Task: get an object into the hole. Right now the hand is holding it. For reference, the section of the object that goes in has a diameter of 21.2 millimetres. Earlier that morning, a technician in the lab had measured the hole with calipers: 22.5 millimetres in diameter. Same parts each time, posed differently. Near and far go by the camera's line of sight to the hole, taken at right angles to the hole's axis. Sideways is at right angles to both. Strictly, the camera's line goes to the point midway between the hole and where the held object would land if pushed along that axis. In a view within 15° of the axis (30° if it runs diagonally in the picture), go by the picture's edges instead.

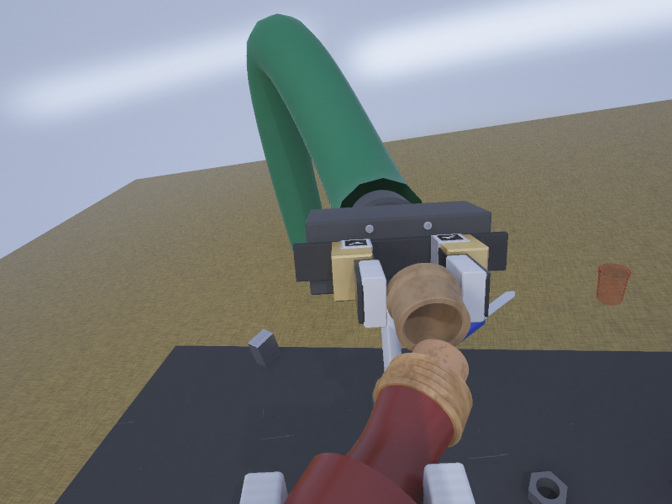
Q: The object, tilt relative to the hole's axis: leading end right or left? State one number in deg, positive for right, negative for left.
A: 31

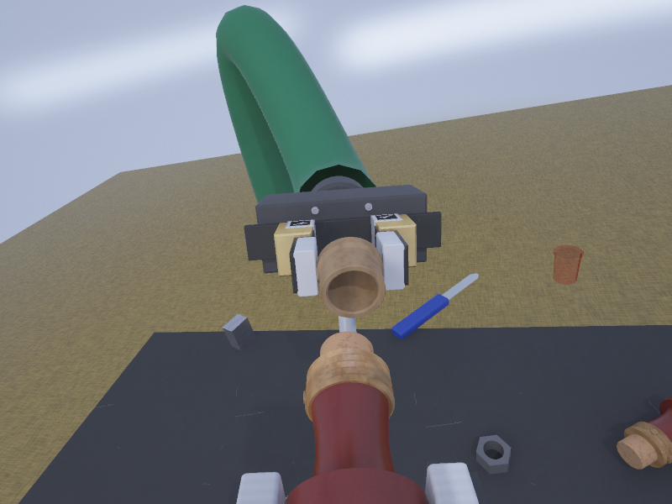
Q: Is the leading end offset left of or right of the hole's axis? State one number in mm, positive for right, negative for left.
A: -5.5
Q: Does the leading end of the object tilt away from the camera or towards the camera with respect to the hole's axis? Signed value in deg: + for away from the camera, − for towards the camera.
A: 1
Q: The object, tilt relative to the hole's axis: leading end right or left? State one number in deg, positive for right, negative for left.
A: 2

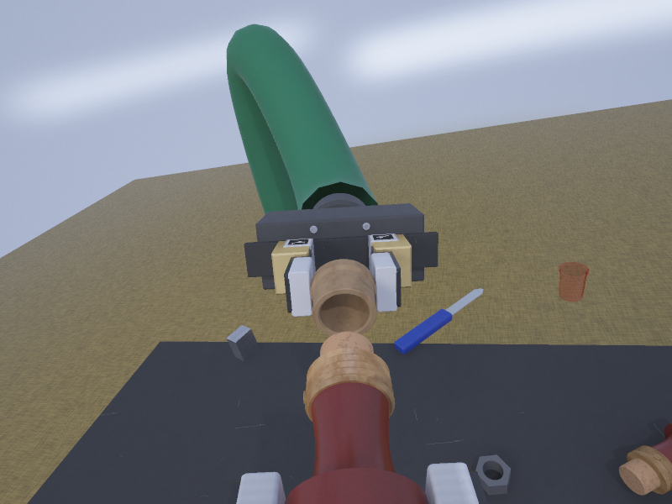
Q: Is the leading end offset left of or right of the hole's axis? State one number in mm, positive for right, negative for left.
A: 0.0
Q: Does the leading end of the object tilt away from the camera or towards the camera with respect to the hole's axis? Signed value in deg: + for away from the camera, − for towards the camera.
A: 0
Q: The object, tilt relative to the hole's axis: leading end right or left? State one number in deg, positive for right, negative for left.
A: 0

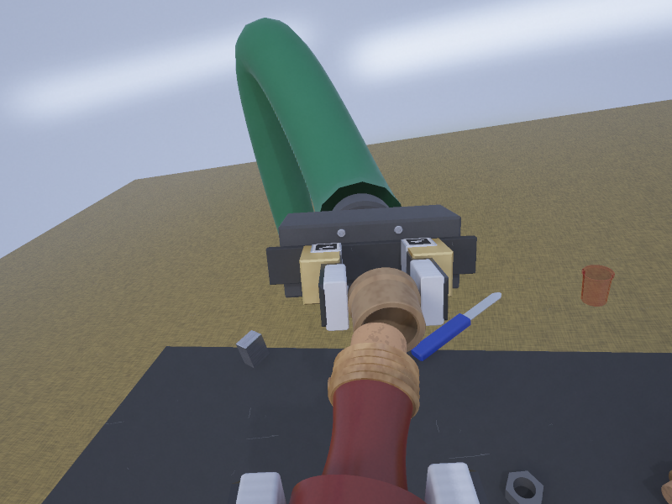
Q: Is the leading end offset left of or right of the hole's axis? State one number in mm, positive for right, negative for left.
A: -4.8
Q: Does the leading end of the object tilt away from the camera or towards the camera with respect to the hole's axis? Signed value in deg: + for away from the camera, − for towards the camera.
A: -4
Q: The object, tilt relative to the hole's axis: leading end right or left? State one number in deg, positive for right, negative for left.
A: 12

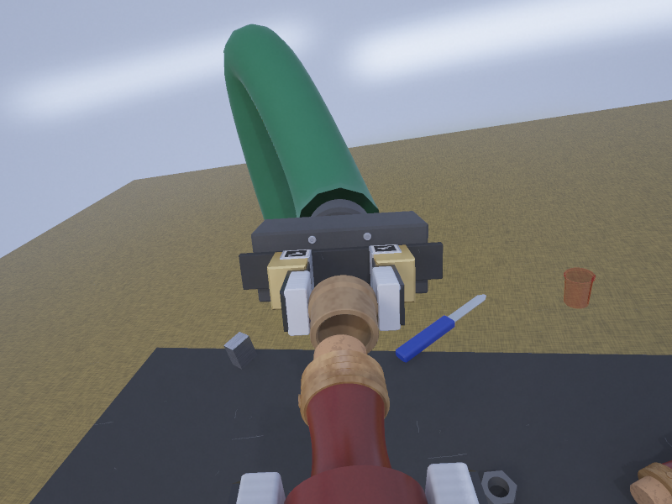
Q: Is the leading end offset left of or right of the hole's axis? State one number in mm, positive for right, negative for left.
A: -2.1
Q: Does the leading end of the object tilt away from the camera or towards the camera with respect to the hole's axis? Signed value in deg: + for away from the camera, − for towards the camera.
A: 2
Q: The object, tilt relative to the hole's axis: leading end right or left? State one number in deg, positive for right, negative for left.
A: -2

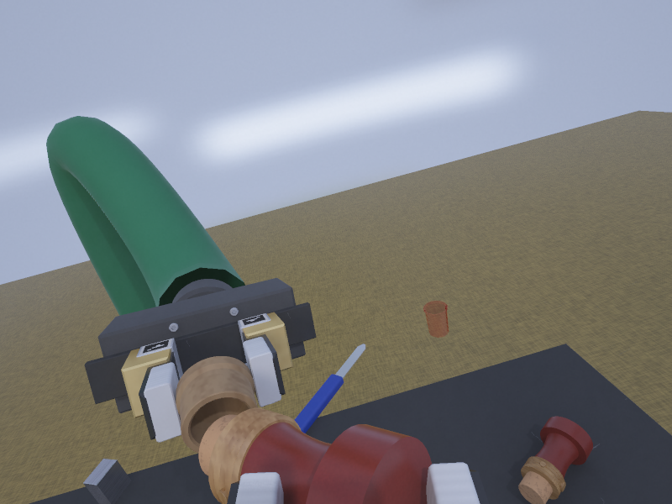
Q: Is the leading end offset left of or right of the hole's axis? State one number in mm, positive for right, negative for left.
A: -0.5
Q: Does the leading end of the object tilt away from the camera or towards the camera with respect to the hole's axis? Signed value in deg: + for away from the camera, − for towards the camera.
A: 17
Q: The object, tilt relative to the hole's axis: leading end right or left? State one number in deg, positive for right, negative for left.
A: -30

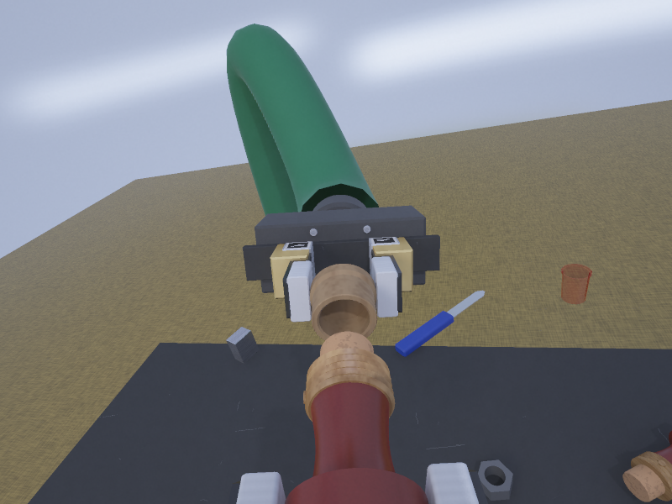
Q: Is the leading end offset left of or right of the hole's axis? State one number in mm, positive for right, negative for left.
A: 0.3
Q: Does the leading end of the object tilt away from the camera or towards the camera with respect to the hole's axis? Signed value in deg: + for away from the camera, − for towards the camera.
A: 0
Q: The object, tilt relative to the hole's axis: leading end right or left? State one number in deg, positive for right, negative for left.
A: 0

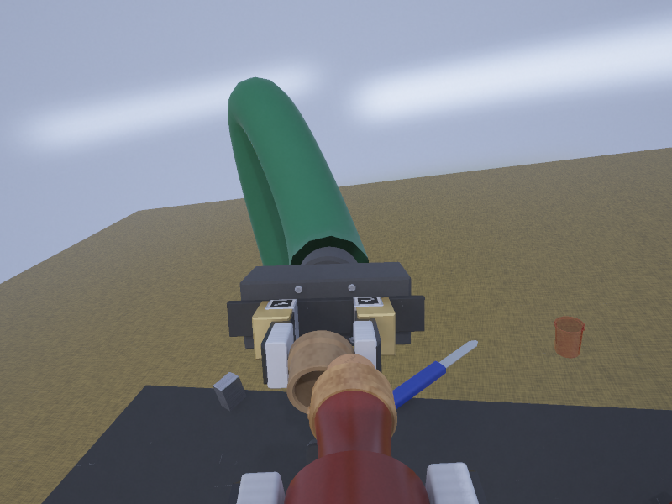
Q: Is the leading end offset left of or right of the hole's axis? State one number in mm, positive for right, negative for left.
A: 13.0
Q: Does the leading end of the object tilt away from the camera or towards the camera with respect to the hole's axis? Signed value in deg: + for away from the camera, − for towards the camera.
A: 8
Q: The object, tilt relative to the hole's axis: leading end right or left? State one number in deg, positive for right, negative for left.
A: 1
